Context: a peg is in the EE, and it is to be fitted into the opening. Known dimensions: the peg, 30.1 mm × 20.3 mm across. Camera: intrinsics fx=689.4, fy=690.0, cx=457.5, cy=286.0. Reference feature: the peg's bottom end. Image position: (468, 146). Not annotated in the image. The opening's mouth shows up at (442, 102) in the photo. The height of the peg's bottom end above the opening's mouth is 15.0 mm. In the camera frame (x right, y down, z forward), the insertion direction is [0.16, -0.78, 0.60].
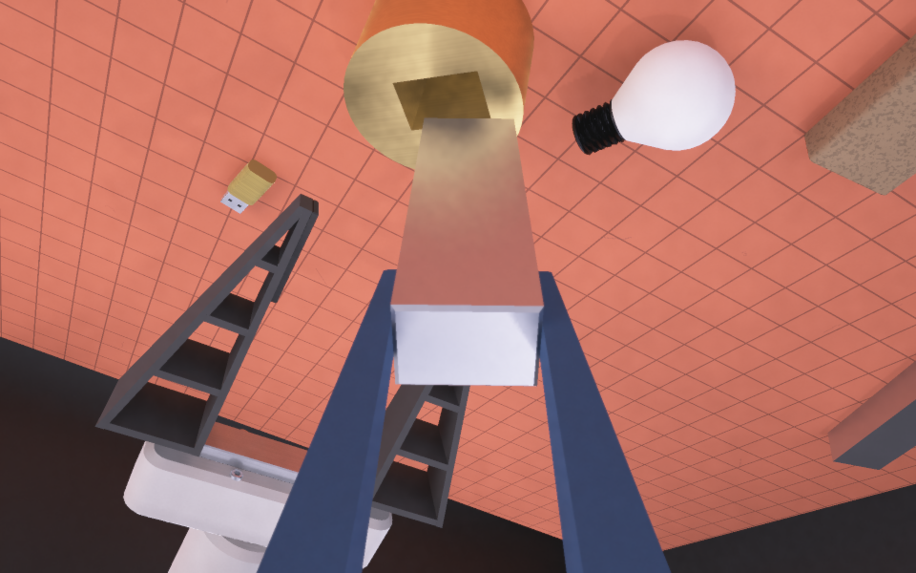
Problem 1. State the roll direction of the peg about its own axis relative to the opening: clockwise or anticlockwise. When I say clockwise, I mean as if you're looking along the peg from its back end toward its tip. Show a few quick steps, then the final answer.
Across its tip, its midline runs from (427, 146) to (509, 146)
Matched to the opening, that would run from (429, 155) to (509, 137)
So it's rolled about 14° clockwise
=> Clockwise
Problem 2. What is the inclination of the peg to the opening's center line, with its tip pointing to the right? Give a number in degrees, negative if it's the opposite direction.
-3
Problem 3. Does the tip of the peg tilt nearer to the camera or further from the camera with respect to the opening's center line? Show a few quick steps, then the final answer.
Tip at (468, 146)
50 mm back along its center line: (468, 209)
If it were straight, that would be at (444, 256)
The difference has a component of 41.8 px nearer to the camera
At about 2.27 px/mm, that's 41.8 / 2.27 = 18.4 mm
Its back end leans asin(18.4 / 50) = 22° that way, so its tip points further from the camera
=> Further
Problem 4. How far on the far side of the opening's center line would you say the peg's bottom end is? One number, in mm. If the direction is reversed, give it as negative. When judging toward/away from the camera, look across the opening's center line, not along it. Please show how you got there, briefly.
Tip at (468, 146), opening at (442, 102)
Gap along the axis ≈ 15.0 mm
Pushed straight in, it lands at (474, 118)
Its miss has a component of 7.6 px further from the camera
Scale that way ≈ 2.26 px/mm
Offset = 7.6 / 2.26 = 3.4 mm
=> 3.4
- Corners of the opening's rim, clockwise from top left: (392, 82), (477, 70), (491, 121), (411, 130)
